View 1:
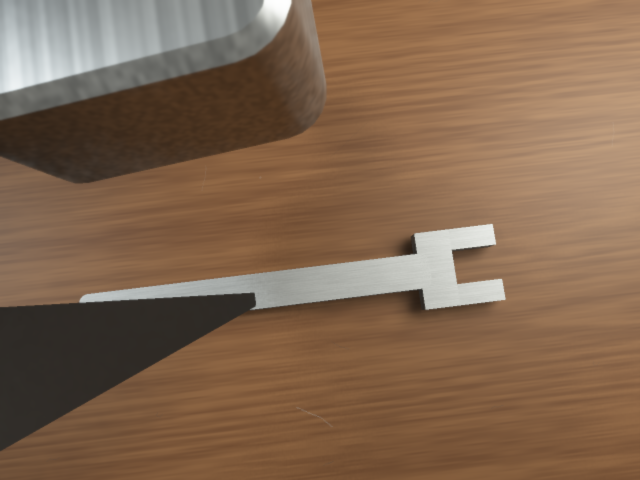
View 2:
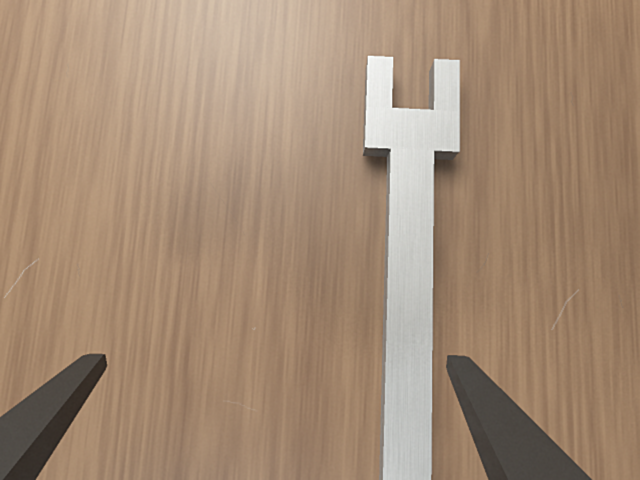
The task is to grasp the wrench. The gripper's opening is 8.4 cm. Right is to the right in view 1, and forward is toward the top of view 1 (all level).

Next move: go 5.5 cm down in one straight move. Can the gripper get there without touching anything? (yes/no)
no
